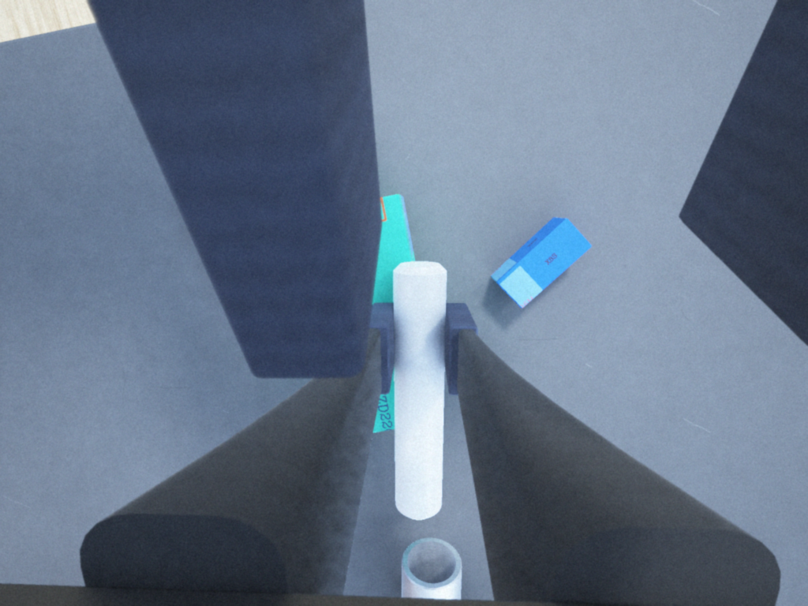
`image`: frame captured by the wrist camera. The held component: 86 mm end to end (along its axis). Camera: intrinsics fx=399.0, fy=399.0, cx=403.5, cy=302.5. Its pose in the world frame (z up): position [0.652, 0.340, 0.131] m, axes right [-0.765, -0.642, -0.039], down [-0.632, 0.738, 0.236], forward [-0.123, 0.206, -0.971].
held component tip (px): x=418, y=506
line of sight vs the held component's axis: 49.4 degrees
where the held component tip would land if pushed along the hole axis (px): x=418, y=552
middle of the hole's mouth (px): x=431, y=561

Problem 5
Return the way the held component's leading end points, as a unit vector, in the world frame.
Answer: [-0.65, 0.76, 0.00]
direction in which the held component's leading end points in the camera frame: [0.00, 0.97, 0.24]
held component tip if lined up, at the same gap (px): x=432, y=514

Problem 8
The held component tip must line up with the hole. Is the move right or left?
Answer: right
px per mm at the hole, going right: 2.8
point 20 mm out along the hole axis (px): x=432, y=513

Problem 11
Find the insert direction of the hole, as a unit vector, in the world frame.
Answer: [-0.65, 0.76, 0.00]

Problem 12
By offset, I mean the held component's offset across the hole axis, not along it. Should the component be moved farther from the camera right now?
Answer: No
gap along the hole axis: 20 mm
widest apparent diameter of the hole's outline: 49 px
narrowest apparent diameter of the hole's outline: 41 px

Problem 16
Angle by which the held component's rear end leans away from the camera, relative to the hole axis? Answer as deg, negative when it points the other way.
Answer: 0.0

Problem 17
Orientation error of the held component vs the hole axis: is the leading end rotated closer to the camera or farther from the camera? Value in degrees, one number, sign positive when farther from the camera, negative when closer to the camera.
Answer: 0.0
